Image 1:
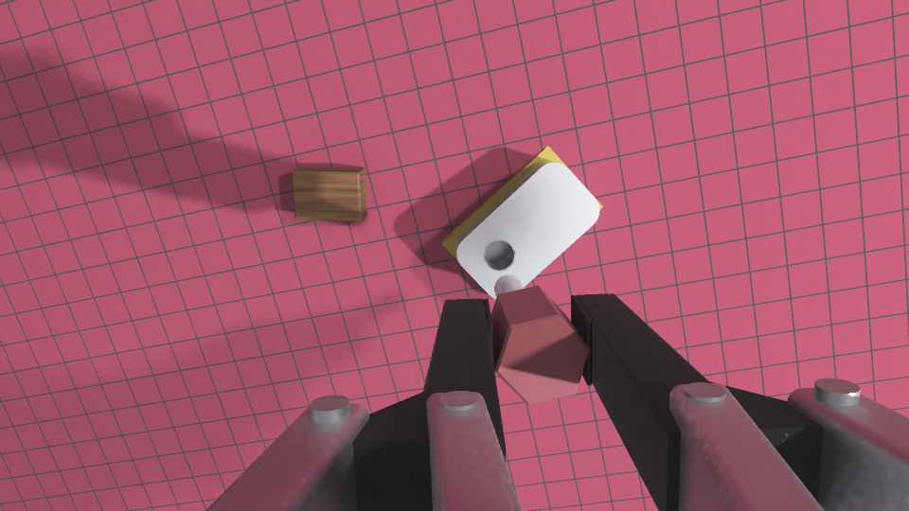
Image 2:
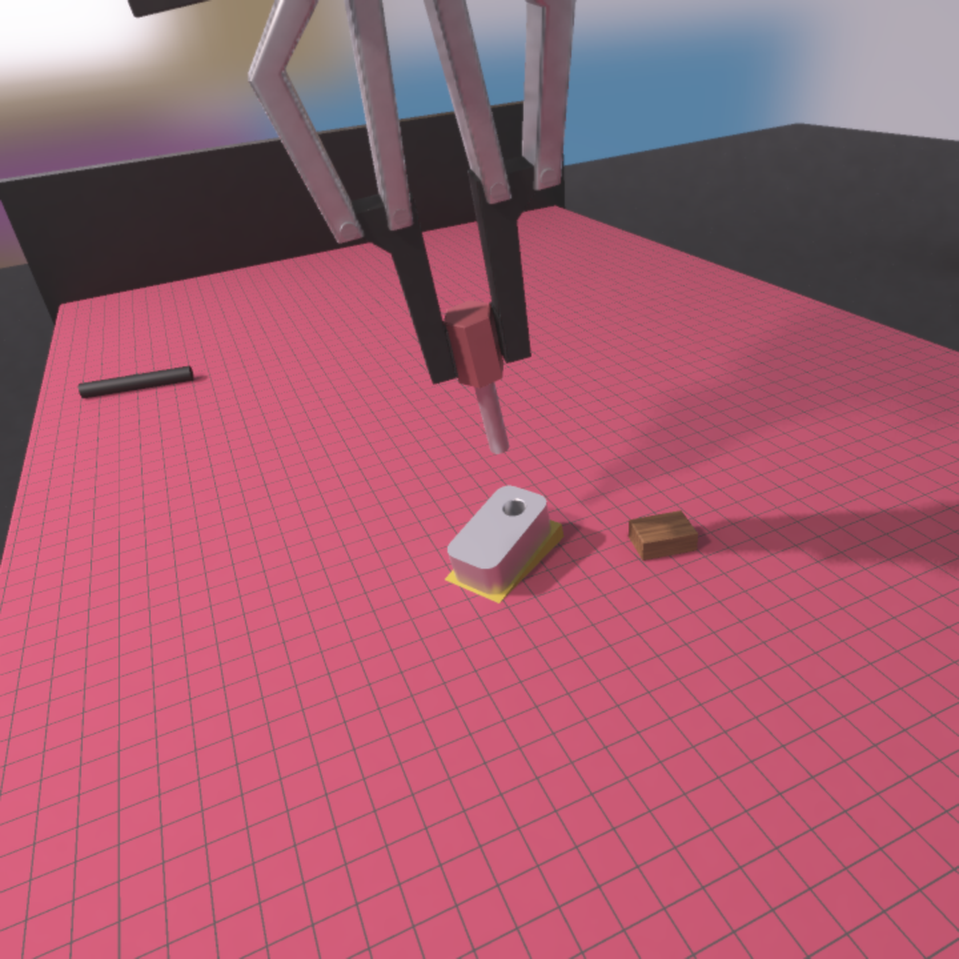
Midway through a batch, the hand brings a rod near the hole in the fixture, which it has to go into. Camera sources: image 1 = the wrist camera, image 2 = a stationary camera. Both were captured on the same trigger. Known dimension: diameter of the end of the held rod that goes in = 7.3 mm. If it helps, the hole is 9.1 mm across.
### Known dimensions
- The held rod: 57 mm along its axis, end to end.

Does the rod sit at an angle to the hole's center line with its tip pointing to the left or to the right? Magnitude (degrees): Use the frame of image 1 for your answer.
Left, 1°
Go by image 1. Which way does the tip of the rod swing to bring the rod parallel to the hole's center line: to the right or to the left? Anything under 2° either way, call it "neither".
neither
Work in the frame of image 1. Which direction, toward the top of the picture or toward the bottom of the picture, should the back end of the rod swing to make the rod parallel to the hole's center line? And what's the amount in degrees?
Down, 1°
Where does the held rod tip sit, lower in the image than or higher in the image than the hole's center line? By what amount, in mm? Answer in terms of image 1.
Lower, 3.4 mm
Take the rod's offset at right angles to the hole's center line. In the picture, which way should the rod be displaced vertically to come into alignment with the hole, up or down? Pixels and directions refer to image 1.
Up
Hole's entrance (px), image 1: (499, 255)
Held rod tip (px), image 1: (508, 288)
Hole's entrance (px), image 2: (514, 507)
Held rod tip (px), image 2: (499, 447)
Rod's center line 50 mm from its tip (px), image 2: (471, 332)
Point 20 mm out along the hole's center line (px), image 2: (505, 469)
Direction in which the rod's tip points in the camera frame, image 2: [0.20, 0.73, 0.65]
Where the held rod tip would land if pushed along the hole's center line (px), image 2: (511, 502)
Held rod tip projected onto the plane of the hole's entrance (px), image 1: (499, 266)
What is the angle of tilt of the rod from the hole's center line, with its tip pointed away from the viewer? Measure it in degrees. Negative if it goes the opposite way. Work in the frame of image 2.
+1
